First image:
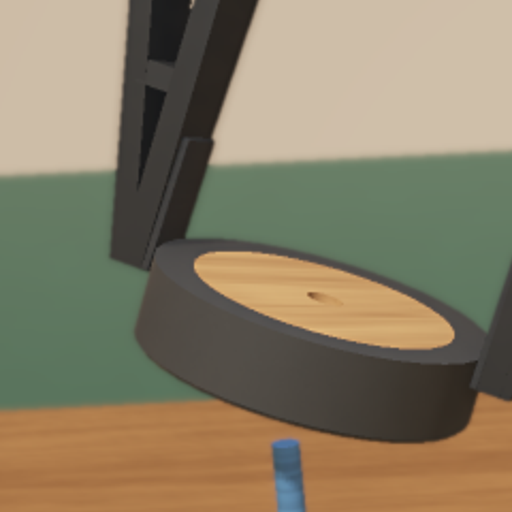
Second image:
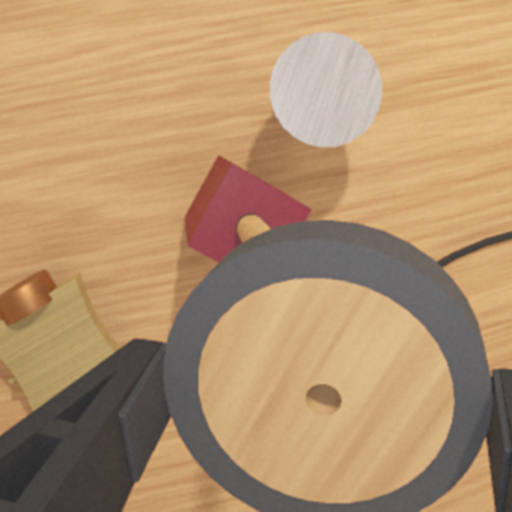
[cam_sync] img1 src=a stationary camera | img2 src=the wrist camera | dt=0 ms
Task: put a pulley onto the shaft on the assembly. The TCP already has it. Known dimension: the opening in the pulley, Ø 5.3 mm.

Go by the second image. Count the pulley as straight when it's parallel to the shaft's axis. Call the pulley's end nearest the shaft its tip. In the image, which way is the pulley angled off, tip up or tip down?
Tip up
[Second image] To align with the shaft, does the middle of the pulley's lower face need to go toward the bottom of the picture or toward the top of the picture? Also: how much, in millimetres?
up, 2.0 mm
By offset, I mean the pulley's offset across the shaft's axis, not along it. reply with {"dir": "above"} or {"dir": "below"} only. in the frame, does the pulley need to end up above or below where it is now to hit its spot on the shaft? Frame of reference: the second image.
{"dir": "above"}
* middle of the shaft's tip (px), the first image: (285, 443)
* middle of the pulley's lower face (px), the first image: (302, 378)
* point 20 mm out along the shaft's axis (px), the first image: (272, 308)
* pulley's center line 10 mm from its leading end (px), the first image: (321, 313)
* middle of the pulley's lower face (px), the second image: (332, 365)
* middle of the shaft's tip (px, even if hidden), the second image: (336, 337)
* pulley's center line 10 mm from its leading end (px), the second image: (325, 393)
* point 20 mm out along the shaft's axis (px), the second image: (366, 373)
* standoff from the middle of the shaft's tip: 9.0 mm
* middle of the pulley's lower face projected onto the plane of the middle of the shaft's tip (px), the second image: (321, 349)
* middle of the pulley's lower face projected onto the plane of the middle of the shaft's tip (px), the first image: (308, 439)
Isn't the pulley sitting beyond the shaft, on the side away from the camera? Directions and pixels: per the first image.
Yes
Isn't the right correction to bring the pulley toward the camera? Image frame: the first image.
Yes
